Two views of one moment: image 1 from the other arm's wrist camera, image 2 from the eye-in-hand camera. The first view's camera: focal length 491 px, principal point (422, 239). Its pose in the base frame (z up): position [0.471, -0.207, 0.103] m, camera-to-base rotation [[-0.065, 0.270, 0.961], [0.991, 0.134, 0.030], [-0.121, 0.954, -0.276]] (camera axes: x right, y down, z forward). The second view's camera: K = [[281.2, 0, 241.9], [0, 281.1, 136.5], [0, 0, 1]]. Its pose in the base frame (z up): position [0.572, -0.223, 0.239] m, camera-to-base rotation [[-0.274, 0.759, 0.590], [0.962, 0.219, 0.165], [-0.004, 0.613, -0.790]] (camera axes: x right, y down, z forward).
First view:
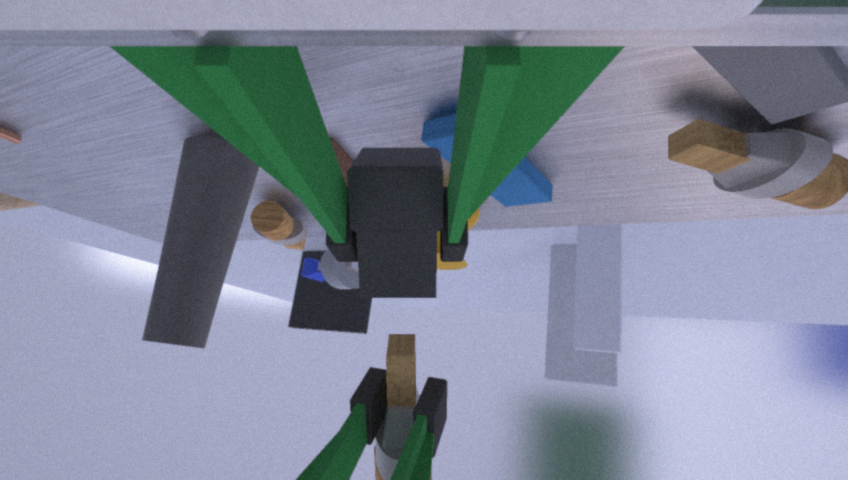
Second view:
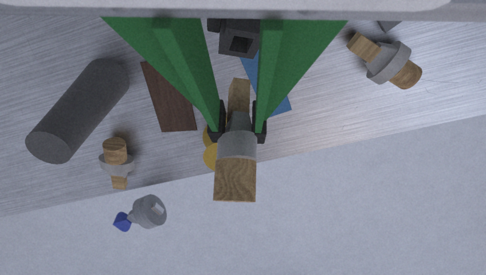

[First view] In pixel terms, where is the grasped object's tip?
(401, 344)

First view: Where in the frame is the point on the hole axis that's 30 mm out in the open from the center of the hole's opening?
(401, 356)

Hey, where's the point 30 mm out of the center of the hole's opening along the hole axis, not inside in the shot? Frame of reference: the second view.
(238, 91)

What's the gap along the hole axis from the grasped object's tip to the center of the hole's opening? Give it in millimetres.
25.1 mm

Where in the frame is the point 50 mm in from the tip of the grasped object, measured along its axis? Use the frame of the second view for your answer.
(235, 169)

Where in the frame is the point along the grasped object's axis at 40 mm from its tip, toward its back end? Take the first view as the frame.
(403, 435)

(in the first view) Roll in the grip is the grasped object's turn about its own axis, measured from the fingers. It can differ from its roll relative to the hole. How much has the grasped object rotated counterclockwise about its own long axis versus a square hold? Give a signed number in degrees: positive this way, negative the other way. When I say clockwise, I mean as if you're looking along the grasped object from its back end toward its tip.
-15.0

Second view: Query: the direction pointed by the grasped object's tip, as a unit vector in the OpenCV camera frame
[0.04, -0.97, 0.25]

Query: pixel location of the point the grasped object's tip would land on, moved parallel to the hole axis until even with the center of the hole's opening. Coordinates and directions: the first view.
(400, 278)

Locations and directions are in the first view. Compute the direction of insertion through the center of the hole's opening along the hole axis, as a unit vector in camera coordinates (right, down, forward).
[0.00, -0.93, -0.36]

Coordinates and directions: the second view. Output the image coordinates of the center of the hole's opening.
(240, 44)

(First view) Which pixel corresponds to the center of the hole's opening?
(400, 278)

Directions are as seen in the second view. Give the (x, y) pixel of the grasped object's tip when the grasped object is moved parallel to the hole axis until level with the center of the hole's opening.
(240, 45)

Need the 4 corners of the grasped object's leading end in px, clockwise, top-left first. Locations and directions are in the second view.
(233, 77), (249, 79), (244, 89), (229, 87)

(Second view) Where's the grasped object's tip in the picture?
(239, 83)
